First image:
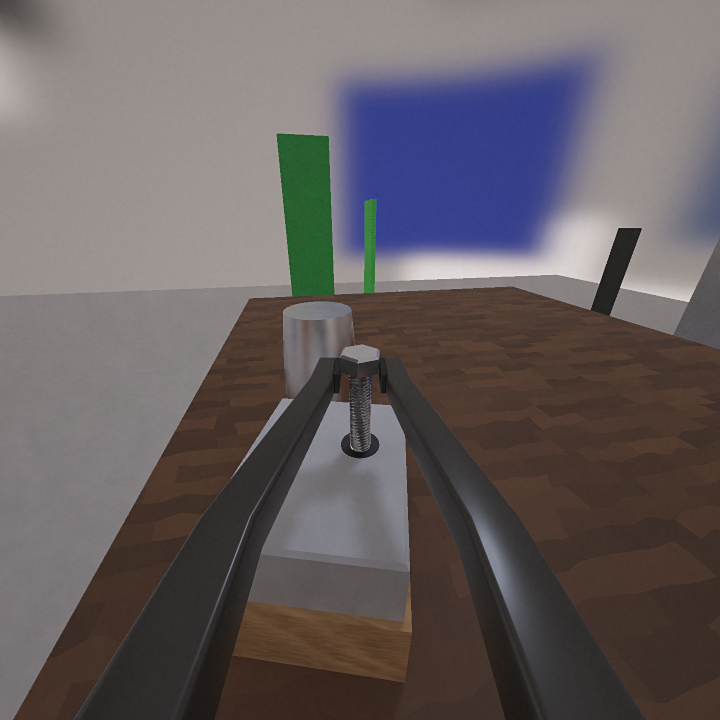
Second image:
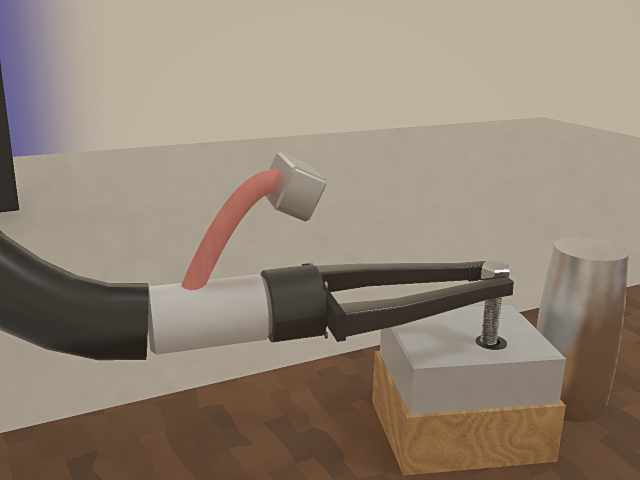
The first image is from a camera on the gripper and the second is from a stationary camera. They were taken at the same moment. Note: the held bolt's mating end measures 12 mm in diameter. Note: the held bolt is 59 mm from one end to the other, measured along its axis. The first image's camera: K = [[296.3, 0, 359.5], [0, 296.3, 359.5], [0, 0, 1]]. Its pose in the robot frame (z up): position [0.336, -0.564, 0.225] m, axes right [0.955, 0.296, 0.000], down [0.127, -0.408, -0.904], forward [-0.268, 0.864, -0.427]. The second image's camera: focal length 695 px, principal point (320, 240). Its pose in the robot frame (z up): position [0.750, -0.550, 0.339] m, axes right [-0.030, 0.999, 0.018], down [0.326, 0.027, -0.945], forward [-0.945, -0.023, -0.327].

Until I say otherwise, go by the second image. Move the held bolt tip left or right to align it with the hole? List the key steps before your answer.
Bottom at (488, 341), hole at (491, 341)
Gap along the axis ≈ 0.1 mm
Pushed straight in, it lands at (488, 341)
Its miss has a component of 2.6 px left
Scale that way ≈ 1.43 px/mm
Offset = 2.6 / 1.43 = 1.8 mm
So: Right
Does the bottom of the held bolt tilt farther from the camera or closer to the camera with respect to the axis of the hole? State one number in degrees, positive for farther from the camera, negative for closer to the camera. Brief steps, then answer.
Bottom at (488, 341)
50 mm back along its center line: (495, 277)
If it were straight, that would be at (495, 277)
The difference has a component of 0.0 px farther from the camera
At about 0.52 px/mm, that's 0.0 / 0.52 = 0.0 mm
Its top leans asin(0.0 / 50) = 0° that way
So: 0
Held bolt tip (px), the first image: (360, 445)
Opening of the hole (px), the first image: (360, 443)
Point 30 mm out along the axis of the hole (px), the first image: (360, 399)
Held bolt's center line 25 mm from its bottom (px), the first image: (360, 409)
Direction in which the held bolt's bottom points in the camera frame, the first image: [0.00, 0.90, 0.43]
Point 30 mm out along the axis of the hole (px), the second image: (495, 303)
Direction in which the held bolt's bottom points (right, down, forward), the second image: [-0.02, 0.94, 0.33]
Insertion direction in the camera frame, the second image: [-0.02, 0.94, 0.33]
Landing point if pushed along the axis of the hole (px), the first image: (360, 445)
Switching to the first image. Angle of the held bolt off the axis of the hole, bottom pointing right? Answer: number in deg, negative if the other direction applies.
0
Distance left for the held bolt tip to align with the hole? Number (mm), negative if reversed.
0.0
